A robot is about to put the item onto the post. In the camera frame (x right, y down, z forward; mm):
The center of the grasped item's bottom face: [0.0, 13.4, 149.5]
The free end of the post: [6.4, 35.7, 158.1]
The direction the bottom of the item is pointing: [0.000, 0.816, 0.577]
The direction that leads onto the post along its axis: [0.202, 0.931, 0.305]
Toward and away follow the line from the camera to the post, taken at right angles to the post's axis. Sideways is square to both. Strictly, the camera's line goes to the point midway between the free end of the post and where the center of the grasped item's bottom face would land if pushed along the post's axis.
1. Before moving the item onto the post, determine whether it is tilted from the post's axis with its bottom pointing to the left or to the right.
left
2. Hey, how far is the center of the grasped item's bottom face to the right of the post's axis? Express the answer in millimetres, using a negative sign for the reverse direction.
-1.5
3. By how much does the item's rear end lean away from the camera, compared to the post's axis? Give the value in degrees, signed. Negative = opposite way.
-18
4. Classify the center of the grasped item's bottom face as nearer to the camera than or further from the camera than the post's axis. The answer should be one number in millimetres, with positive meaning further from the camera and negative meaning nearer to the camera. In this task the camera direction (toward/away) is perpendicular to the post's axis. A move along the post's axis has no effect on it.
-1.2
